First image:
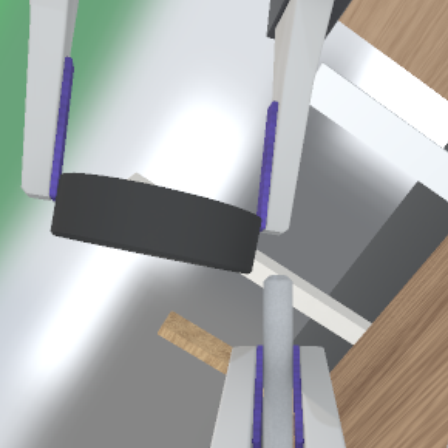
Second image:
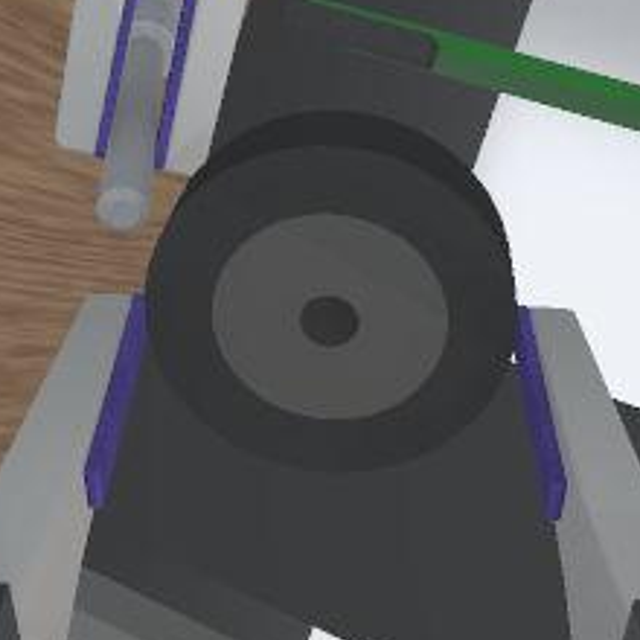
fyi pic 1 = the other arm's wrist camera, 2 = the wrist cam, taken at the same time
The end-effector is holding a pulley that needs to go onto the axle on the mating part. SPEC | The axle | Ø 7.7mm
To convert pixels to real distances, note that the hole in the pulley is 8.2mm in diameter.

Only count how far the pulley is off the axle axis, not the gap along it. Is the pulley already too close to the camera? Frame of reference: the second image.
No
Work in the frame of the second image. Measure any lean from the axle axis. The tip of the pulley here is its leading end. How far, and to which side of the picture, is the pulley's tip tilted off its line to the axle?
10° to the right
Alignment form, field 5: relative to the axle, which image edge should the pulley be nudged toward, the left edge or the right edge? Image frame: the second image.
Left edge
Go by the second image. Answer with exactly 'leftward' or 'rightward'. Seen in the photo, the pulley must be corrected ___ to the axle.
leftward
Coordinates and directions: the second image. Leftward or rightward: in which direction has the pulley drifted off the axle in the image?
Rightward
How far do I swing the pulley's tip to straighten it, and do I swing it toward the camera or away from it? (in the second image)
7°, toward the camera
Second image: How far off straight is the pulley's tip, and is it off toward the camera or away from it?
7°, away from the camera
